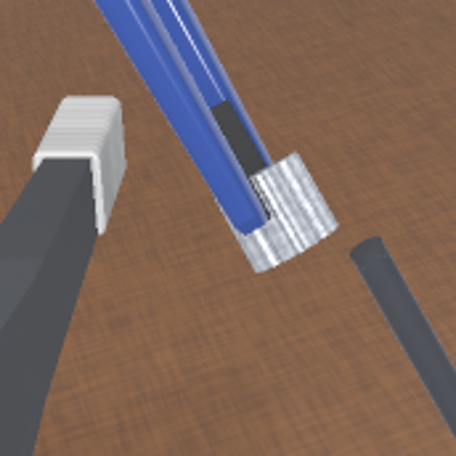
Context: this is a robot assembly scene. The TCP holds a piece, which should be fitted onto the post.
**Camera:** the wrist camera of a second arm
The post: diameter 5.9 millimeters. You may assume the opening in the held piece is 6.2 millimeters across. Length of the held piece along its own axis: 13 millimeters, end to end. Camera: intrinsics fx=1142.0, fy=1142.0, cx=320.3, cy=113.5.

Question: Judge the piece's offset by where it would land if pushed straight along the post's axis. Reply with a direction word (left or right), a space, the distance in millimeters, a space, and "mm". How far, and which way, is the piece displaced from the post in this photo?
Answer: left 9.5 mm
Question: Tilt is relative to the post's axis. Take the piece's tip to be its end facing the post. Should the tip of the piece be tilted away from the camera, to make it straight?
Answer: Yes
